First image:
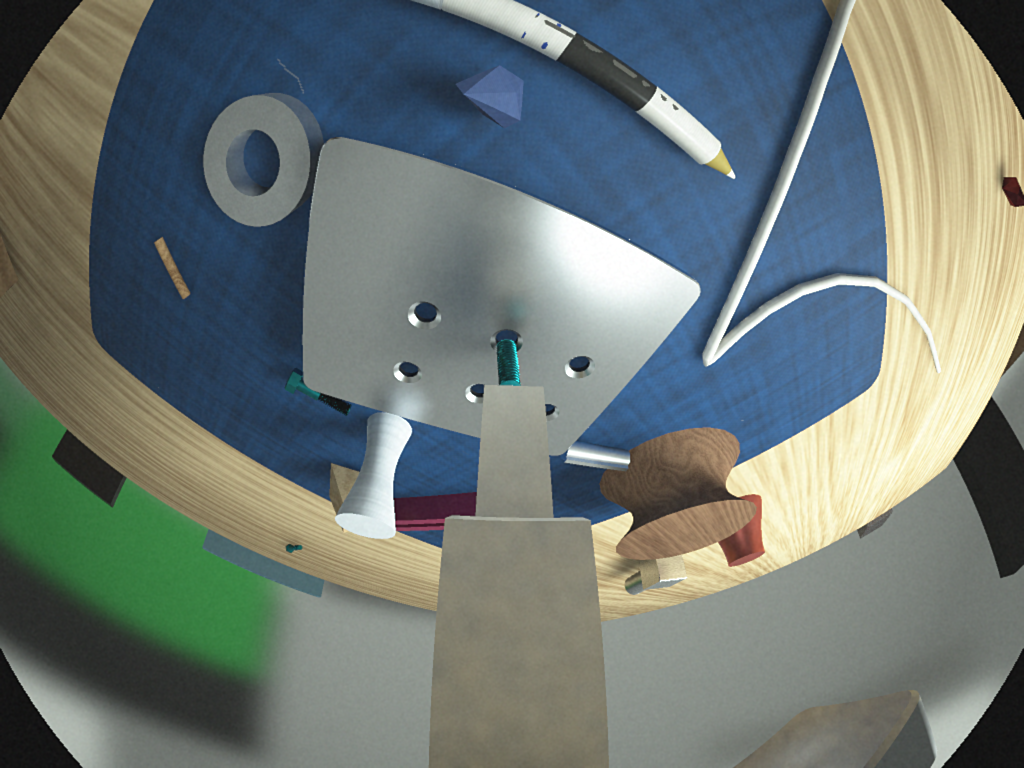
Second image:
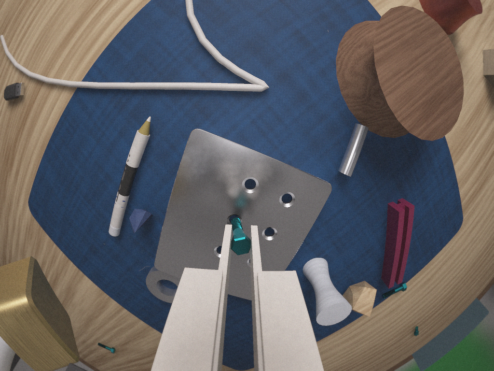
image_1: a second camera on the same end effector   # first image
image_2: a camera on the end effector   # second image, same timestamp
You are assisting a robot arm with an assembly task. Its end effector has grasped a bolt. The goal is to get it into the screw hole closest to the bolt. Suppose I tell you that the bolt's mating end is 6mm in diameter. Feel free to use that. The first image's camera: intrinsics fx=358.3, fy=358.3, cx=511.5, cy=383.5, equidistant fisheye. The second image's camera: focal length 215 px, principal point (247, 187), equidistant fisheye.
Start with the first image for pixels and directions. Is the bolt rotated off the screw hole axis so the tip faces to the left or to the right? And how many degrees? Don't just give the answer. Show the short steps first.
Tip at (506, 345)
10 mm back along its center line: (508, 372)
If it were straight, that would be at (505, 368)
The difference has a component of 2.9 px to the right
At about 3.65 px/mm, that's 2.9 / 3.65 = 0.8 mm
Its tail end leans asin(0.8 / 10) = 5° that way, so its tip points to the left
Answer: left, 5 degrees

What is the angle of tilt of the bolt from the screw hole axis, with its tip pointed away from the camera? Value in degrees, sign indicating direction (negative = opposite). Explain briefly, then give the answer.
If it were straight, the bolt would be seen about 39° from end-on
It's seen about 46° from end-on
Its tail end leans 46 - 39 = 7° further from the camera, so its tip points nearer to the camera
Answer: -7

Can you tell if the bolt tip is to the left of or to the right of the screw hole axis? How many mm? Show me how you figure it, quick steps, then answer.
Tip at (506, 345), screw hole at (506, 342)
Gap along the axis ≈ 0.5 mm
Pushed straight in, it lands at (506, 344)
Its miss has a component of 0.2 px to the left
Scale that way ≈ 3.4 px/mm
Offset = 0.2 / 3.4 = 0.1 mm
Answer: left, 0.1 mm
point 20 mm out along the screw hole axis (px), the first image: (505, 391)
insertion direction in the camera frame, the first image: [0.00, -0.71, 0.71]
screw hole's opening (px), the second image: (234, 221)
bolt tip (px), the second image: (235, 221)
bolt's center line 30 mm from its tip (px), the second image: (241, 246)
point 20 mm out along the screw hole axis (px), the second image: (232, 238)
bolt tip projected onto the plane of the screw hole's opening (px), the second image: (235, 221)

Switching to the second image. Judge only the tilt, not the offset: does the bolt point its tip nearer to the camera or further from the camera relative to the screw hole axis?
further

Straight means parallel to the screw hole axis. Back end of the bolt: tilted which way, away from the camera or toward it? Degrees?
Toward the camera, 5°
